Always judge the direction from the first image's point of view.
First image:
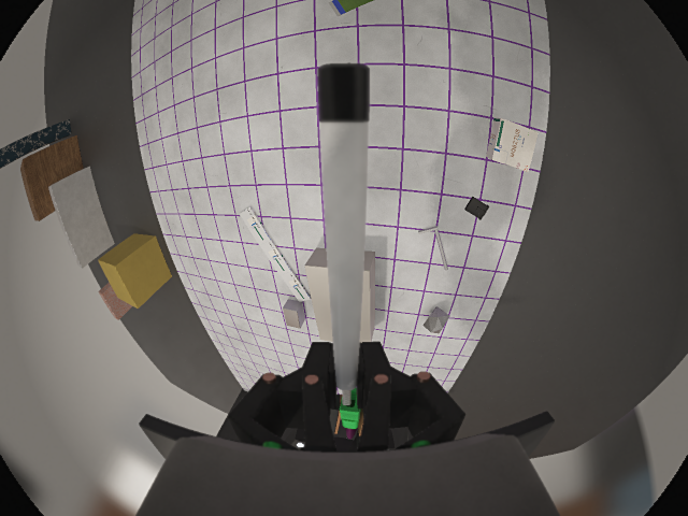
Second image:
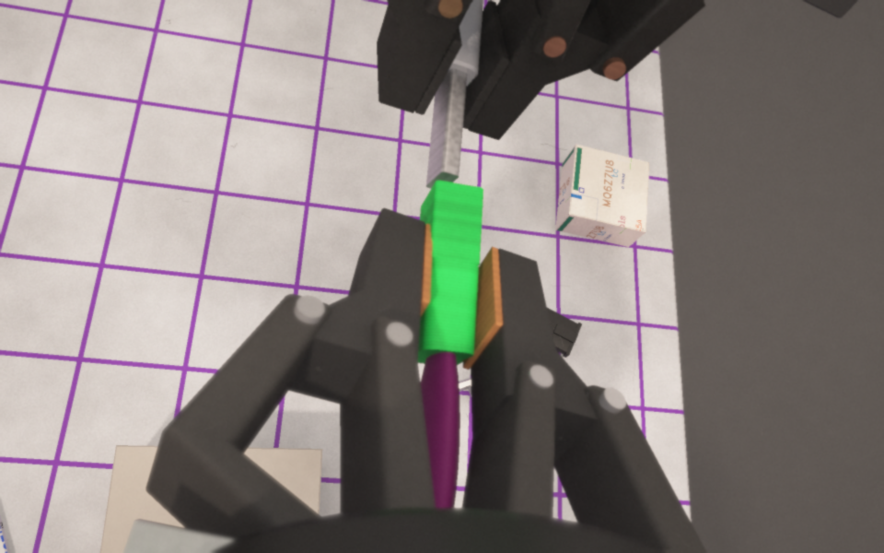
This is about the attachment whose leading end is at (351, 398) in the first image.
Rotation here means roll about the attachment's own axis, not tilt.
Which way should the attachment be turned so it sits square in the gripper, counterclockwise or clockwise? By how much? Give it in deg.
6° counterclockwise
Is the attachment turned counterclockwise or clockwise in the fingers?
clockwise
